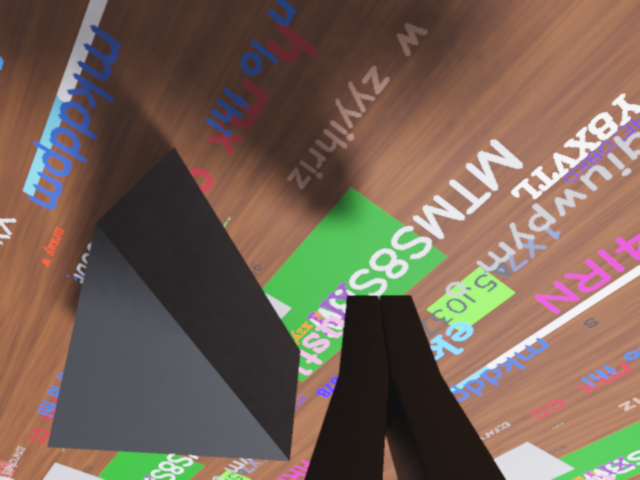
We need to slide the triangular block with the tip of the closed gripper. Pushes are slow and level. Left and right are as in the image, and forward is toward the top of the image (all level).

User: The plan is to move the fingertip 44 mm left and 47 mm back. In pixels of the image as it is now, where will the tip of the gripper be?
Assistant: [227, 426]

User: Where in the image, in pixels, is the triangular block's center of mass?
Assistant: [178, 338]

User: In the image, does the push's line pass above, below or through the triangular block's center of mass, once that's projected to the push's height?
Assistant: Below it

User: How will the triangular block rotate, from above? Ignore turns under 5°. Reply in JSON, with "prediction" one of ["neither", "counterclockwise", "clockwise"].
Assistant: {"prediction": "clockwise"}

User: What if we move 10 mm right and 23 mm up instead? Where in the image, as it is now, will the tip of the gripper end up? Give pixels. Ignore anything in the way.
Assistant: [438, 408]

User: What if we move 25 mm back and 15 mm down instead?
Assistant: [366, 348]

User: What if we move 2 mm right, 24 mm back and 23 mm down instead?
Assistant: [371, 326]

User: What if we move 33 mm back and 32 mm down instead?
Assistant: [362, 325]

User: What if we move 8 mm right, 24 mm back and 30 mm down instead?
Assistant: [387, 313]

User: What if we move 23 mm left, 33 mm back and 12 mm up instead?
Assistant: [285, 440]
